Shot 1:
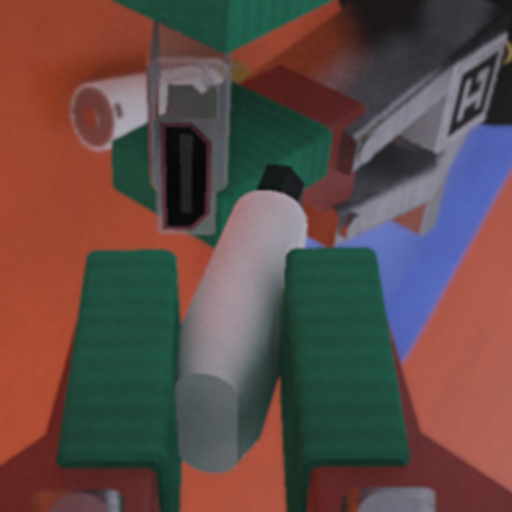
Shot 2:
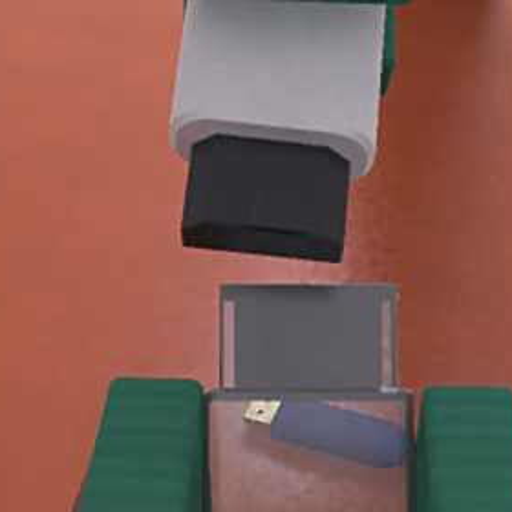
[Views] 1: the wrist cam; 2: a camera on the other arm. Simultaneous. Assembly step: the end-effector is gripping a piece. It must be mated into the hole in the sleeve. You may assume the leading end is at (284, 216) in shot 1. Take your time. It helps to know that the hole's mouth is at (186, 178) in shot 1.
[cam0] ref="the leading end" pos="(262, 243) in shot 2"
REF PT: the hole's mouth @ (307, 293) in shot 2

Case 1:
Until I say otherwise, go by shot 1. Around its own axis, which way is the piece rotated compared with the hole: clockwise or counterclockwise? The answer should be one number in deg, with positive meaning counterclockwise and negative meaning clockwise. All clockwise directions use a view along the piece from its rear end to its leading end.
2
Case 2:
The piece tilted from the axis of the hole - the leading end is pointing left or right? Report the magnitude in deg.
14 degrees right
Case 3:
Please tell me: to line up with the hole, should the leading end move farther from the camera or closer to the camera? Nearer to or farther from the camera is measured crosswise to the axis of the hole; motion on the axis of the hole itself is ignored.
Closer
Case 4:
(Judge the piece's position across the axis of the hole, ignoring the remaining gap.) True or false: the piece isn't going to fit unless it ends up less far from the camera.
True
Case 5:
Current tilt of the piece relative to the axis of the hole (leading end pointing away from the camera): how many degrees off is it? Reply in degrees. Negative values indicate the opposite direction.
6
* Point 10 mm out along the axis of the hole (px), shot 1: (183, 232)
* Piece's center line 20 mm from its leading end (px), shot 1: (247, 315)
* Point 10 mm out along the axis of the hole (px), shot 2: (307, 192)
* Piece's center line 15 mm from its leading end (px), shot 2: (277, 96)
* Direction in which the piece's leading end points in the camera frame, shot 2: [-0.08, 0.95, -0.30]
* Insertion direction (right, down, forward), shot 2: [0.00, 1.00, -0.06]
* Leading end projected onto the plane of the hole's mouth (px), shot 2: (262, 258)
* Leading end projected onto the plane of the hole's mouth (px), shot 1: (284, 209)
